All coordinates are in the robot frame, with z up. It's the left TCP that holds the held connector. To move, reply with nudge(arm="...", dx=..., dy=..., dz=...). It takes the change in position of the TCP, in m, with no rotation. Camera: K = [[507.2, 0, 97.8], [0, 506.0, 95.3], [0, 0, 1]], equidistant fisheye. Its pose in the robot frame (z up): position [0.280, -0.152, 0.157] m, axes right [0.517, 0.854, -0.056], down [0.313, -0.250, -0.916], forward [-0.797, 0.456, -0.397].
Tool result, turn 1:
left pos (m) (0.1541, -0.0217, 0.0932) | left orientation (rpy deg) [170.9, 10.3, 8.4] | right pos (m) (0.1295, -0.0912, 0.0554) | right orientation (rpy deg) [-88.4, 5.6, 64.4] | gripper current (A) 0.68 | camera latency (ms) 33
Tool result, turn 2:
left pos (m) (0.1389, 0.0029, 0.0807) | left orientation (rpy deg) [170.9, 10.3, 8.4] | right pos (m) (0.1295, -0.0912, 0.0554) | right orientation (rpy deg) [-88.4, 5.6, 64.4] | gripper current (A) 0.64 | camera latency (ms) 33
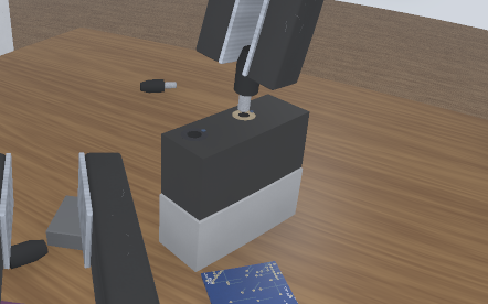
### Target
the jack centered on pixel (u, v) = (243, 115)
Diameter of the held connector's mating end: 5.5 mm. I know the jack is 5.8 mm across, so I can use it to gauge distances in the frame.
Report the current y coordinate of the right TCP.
-0.0912

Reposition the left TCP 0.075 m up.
nudge(arm="left", dx=0.0000, dy=0.0000, dz=0.0750)
